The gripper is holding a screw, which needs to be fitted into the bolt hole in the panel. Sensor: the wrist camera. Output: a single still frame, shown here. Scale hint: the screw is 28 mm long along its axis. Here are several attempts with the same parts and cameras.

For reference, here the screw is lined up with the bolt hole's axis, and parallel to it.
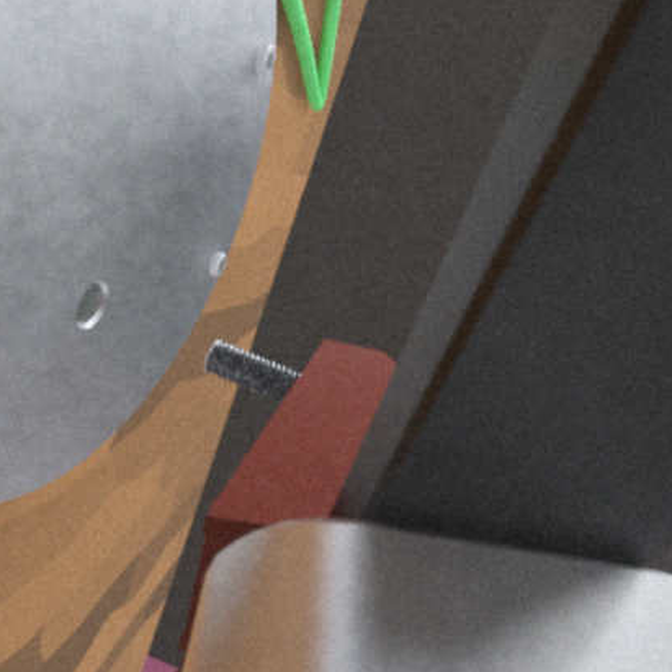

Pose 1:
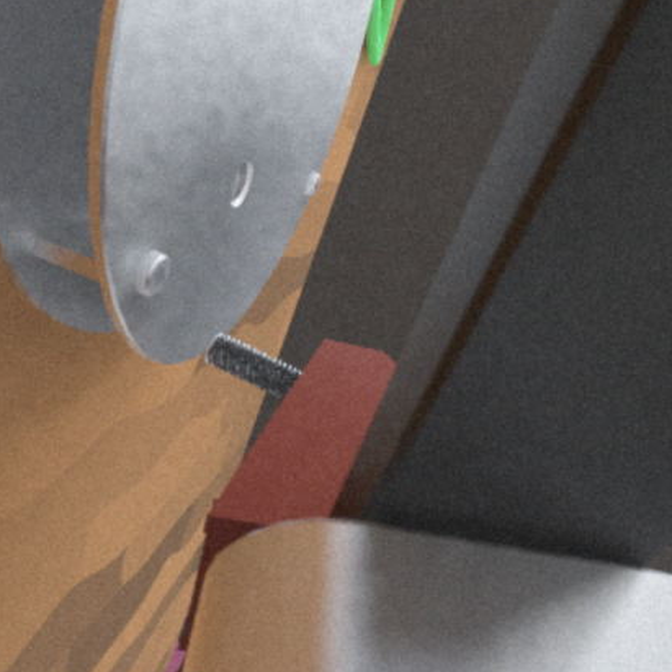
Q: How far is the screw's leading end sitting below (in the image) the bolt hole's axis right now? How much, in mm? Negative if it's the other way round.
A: 28.1

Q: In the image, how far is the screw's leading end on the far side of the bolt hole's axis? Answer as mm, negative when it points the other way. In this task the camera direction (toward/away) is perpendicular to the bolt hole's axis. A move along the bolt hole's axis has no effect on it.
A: -10.5
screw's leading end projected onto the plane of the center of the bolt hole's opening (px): (164, 326)

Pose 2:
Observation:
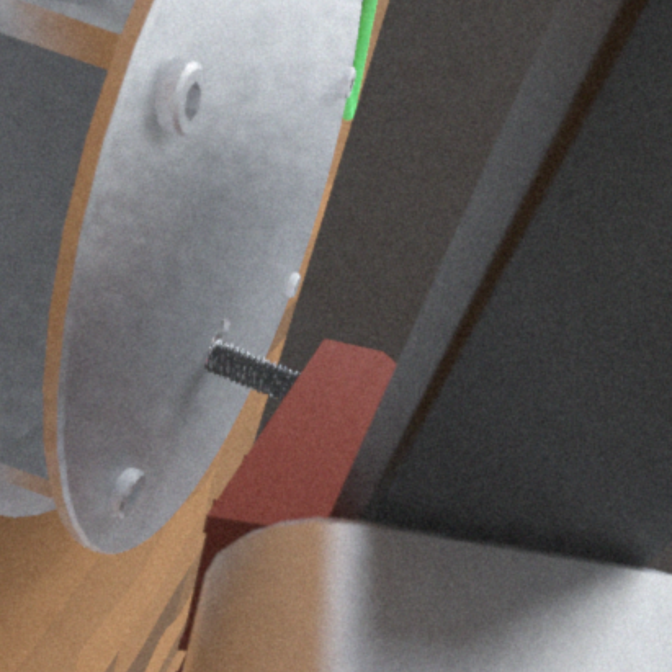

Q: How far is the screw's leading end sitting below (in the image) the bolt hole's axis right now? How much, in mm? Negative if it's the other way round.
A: 2.5

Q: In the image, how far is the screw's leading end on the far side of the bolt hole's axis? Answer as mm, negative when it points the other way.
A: -2.6
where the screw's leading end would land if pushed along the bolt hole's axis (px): (210, 353)

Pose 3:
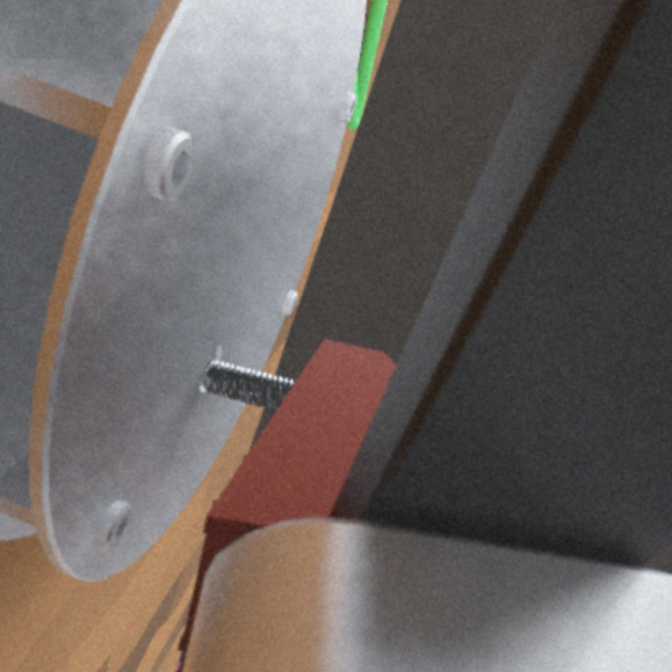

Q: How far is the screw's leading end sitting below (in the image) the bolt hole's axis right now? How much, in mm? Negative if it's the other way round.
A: 1.2

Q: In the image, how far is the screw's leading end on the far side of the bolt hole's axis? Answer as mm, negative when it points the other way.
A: -1.2
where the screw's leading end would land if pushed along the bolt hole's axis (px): (206, 374)

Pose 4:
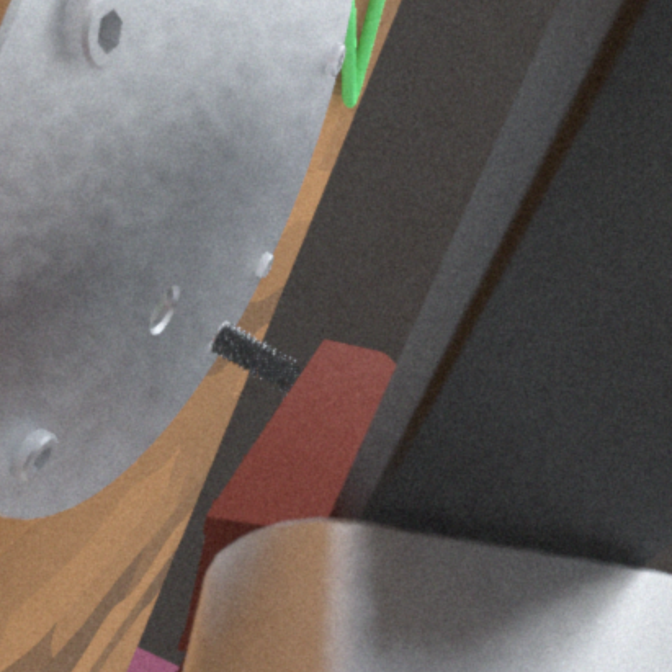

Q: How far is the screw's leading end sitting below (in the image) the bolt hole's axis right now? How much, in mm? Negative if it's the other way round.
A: 0.0

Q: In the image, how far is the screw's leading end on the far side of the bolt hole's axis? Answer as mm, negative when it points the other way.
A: 0.0
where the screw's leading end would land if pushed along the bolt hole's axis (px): (164, 310)

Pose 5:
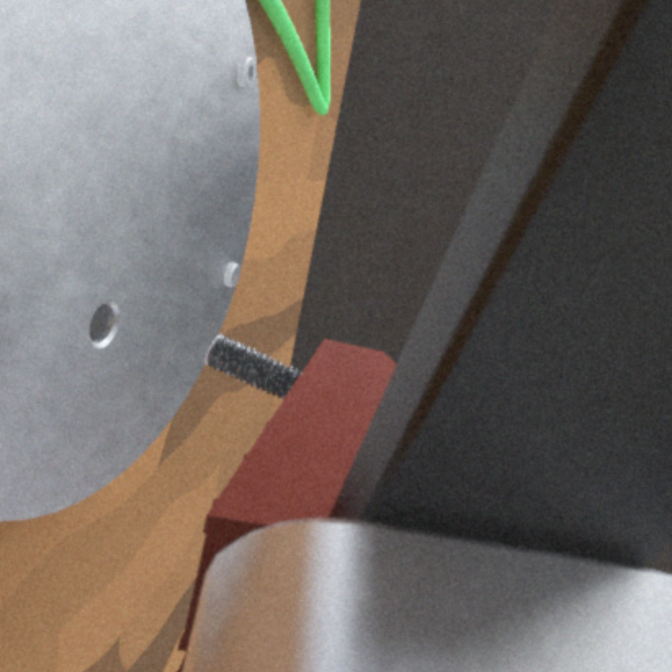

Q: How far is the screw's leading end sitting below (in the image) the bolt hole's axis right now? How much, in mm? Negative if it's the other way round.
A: -1.2

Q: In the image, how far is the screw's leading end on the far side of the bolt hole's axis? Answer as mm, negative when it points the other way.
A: -5.4
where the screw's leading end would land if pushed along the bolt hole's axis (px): (90, 312)
